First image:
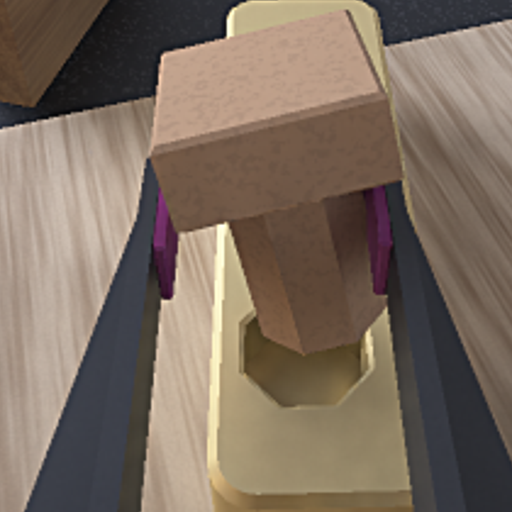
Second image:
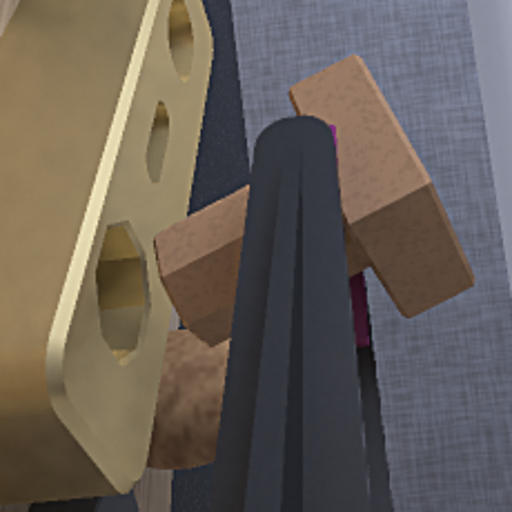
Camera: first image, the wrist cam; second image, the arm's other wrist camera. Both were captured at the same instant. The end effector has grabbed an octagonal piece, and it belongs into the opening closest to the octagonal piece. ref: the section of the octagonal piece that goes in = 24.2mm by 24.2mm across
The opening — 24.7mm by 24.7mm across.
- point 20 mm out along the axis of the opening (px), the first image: (307, 286)
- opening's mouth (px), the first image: (305, 344)
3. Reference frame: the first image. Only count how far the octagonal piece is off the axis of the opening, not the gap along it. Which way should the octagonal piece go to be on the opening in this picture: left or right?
left
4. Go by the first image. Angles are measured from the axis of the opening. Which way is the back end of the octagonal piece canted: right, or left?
It's canted left.
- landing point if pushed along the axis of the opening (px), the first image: (321, 337)
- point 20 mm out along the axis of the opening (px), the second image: (224, 278)
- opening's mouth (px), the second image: (125, 290)
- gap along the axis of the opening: 11 mm
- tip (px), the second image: (184, 287)
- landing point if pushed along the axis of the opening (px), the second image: (132, 293)
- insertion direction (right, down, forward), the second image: [-0.99, 0.14, 0.09]
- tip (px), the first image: (323, 306)
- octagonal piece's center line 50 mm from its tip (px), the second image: (407, 172)
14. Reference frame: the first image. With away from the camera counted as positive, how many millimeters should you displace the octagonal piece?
-2 mm
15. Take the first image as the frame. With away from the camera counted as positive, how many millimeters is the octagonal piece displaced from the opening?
2 mm
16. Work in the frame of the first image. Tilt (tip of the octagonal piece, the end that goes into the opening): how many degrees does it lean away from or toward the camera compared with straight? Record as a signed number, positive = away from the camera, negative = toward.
-15°
